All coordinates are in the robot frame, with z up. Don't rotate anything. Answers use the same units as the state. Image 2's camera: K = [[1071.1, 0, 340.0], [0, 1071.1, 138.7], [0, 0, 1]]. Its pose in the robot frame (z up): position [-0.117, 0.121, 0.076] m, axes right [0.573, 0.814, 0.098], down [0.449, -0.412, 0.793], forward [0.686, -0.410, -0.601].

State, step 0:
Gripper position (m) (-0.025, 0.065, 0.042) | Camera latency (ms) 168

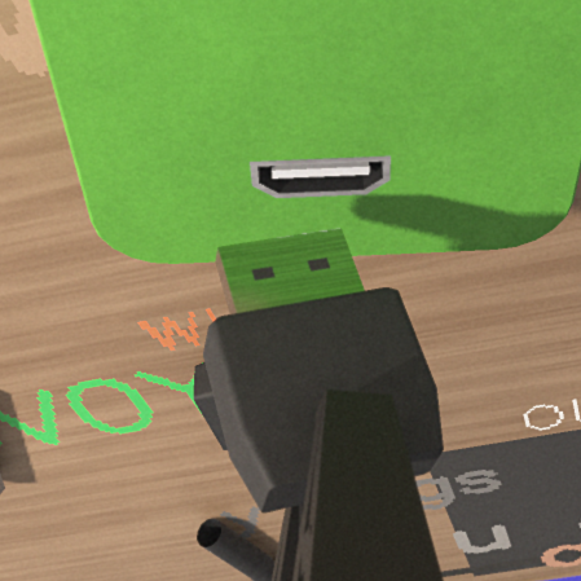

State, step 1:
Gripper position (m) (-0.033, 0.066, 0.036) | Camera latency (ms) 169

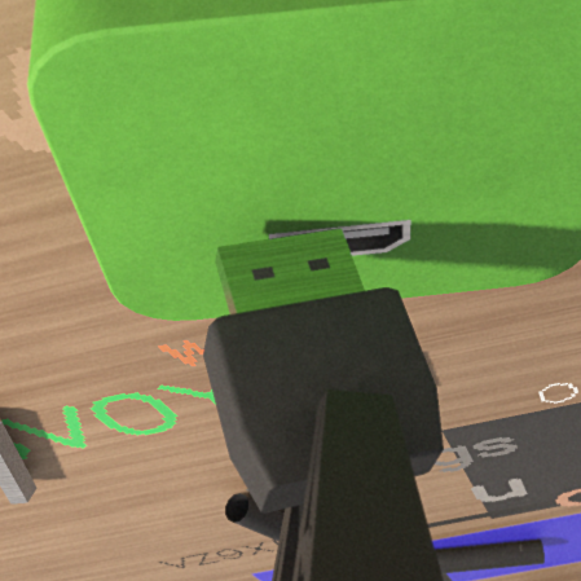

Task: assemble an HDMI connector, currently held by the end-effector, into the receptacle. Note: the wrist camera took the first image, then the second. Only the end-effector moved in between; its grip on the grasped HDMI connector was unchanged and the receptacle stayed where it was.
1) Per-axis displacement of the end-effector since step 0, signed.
(-0.008, 0.001, -0.006)
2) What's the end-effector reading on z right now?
0.036 m
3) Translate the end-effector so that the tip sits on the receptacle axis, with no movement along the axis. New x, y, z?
(-0.026, 0.070, 0.036)
